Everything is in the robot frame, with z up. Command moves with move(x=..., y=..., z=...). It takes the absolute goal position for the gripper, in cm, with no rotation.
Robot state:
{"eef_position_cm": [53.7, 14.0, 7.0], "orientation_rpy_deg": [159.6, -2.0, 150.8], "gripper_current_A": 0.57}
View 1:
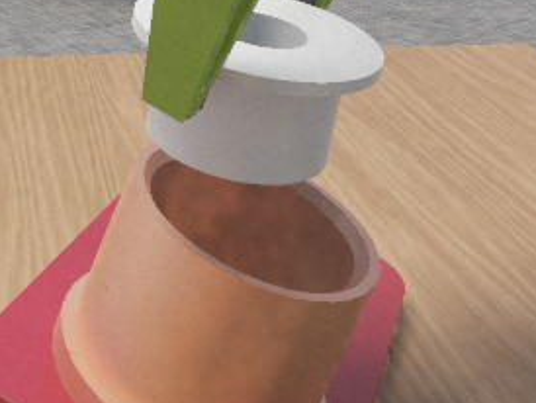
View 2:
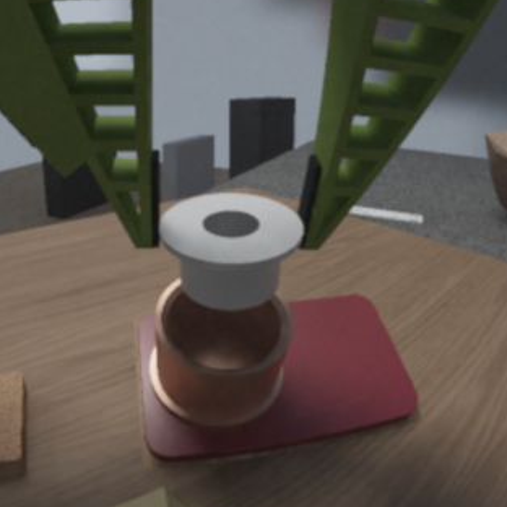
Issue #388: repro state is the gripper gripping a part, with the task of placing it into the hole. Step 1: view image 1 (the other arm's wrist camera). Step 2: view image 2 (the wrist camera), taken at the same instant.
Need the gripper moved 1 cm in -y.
move(x=53.7, y=13.0, z=7.0)
